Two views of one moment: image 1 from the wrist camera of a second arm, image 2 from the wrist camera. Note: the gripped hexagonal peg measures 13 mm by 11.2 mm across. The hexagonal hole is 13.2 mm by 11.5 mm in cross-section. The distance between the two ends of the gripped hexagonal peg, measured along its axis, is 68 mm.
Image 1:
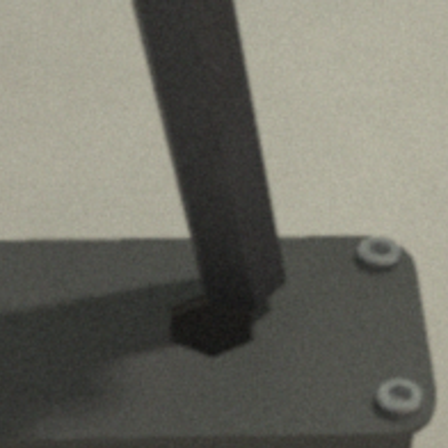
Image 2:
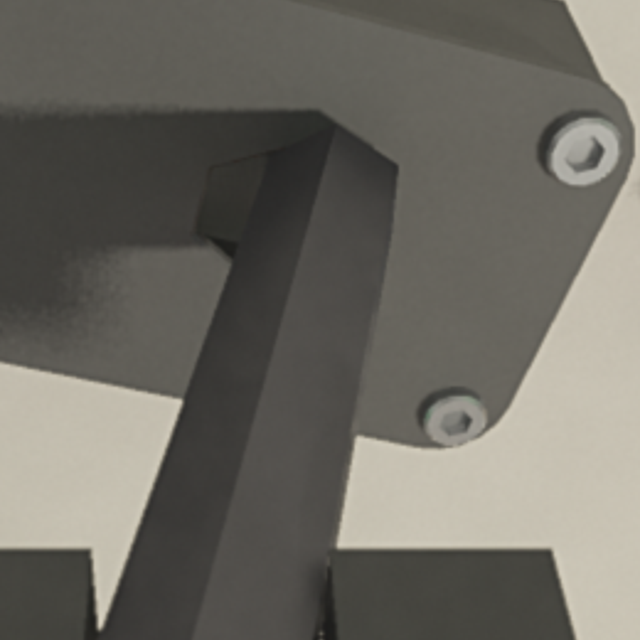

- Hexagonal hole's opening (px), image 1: (211,324)
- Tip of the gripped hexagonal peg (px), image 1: (243,281)
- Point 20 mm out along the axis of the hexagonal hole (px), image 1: (211,208)
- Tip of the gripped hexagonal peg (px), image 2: (331,195)
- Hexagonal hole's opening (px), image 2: (263,217)
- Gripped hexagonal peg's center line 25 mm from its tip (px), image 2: (293,341)
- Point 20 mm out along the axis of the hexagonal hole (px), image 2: (270,341)
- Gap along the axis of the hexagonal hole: 3.3 mm
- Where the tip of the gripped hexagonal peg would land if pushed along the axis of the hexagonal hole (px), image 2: (329,177)
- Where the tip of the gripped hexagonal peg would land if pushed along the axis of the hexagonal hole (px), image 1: (242,298)
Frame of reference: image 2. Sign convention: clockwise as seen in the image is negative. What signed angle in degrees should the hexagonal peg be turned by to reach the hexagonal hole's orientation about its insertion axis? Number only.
-14.1
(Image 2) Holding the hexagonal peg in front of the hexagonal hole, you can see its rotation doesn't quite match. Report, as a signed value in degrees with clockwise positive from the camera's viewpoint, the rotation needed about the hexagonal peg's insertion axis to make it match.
+14.1 degrees
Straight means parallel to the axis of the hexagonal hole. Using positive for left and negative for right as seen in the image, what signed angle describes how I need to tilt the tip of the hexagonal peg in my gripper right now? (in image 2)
9.9°
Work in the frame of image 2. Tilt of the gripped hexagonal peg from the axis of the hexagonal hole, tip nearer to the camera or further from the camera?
Further
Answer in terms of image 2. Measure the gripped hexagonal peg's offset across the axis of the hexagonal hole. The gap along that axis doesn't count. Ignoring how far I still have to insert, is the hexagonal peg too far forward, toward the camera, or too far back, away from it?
It's too far forward.
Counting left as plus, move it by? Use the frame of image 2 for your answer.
6.3 mm
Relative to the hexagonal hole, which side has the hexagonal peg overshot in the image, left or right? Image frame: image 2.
Right
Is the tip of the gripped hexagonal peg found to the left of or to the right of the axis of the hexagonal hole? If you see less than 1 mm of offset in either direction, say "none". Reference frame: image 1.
Right
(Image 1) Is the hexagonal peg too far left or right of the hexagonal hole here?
right
